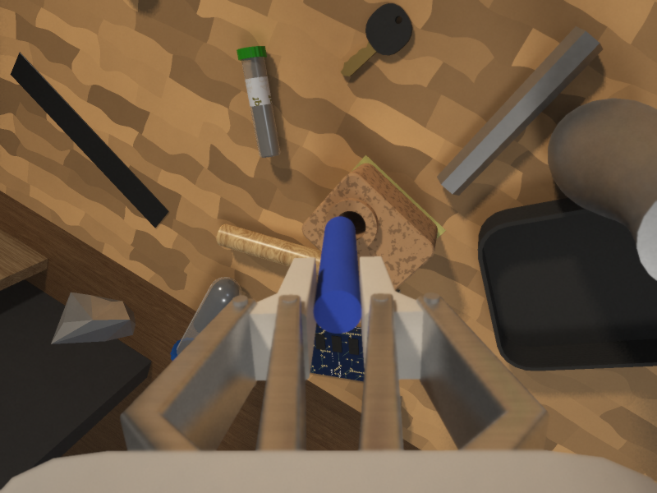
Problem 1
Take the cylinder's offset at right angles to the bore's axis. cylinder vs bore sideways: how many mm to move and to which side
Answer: 3.6 mm, right
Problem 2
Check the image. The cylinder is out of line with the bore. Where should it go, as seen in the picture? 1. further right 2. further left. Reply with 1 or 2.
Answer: 1
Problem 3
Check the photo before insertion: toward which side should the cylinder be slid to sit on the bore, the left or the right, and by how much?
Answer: The right, 3.6 mm
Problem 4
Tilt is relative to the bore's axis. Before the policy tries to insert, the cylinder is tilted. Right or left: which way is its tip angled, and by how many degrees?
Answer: Left, 14.1 degrees
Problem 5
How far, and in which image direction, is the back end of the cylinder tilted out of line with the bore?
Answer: 14.1° to the right
